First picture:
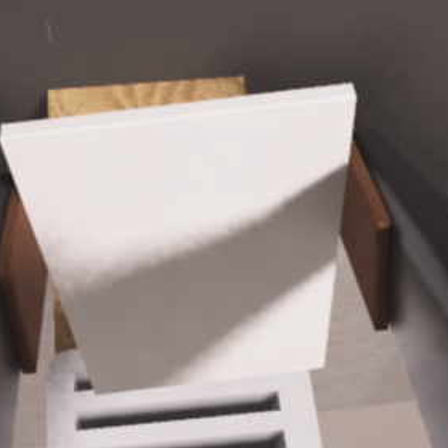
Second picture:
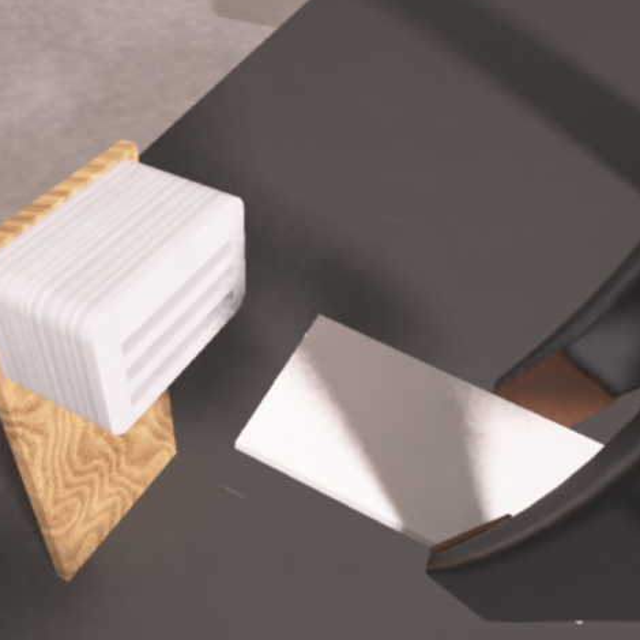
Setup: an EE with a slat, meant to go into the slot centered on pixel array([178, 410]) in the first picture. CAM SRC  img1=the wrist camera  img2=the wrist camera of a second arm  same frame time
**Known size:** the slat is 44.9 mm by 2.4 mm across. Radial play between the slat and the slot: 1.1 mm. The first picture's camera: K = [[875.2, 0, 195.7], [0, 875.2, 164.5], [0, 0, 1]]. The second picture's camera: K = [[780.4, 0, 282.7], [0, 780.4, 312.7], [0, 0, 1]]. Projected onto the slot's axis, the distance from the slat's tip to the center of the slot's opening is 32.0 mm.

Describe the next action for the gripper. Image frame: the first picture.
Tilt the slat's rear end 5.0° to the right and 8.4° toward the bottom of the picture, pivoting on its tip. Move the slat 6 mm to the left and 1 mm toward the top of the picture. Then slide it straight in.
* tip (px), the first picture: (209, 376)
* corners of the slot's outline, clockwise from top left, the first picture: (74, 410), (278, 390), (281, 410), (75, 431)
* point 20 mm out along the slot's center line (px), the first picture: (178, 386)
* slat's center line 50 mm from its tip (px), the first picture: (192, 236)
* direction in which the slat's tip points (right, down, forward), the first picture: [0.06, 0.61, 0.79]
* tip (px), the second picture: (279, 375)
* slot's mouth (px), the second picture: (183, 319)
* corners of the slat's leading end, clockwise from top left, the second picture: (318, 314), (317, 320), (234, 447), (235, 441)
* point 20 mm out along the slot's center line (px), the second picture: (249, 347)
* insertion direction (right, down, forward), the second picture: [-0.87, -0.35, 0.36]
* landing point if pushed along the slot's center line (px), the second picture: (169, 327)
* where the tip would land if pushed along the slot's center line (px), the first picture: (203, 415)

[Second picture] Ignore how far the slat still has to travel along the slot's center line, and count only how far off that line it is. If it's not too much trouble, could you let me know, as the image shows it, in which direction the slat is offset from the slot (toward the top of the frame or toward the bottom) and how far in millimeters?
Toward the bottom of the frame, 3 mm
